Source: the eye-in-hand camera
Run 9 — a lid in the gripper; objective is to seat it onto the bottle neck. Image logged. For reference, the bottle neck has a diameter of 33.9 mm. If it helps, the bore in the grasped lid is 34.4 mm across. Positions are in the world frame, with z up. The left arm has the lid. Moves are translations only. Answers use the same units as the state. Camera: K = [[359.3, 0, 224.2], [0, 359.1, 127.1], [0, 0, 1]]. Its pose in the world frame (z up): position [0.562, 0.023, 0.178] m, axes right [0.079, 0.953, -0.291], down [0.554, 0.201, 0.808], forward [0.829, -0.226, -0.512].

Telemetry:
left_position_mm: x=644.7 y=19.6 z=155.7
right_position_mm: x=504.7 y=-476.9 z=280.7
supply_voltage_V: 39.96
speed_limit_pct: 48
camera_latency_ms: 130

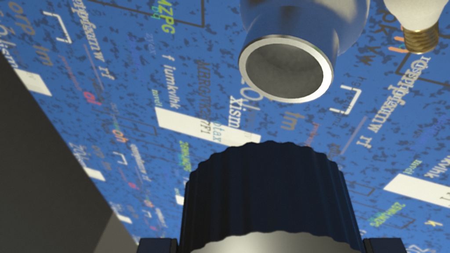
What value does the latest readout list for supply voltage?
39.96 V
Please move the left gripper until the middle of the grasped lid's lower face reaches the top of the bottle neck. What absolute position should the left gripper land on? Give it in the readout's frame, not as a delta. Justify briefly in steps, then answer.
Now at x=644.7 y=19.6 z=155.7
Move by x=10.3 y=-5.0 z=-50.4
x: 644.7 + 10.3 = 655.0
y: 19.6 - 5.0 = 14.6
z: 155.7 - 50.4 = 105.3
Answer: x=655.0 y=14.6 z=105.3
